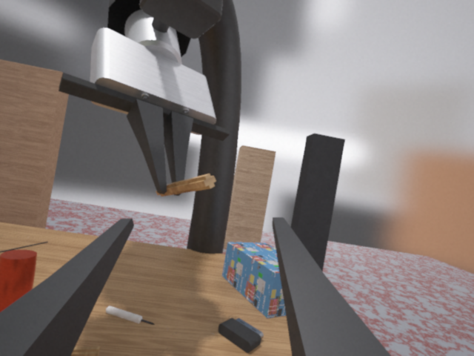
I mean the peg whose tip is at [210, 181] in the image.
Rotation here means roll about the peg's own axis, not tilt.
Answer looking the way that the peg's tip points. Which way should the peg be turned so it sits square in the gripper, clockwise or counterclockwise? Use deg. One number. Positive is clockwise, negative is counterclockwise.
-31
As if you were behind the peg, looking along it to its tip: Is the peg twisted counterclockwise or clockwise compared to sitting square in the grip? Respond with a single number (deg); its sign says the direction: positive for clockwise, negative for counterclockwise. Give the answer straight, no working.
31
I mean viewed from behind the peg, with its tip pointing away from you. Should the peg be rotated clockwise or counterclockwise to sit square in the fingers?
counterclockwise
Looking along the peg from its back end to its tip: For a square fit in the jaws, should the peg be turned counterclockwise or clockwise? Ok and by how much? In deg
counterclockwise, 31°
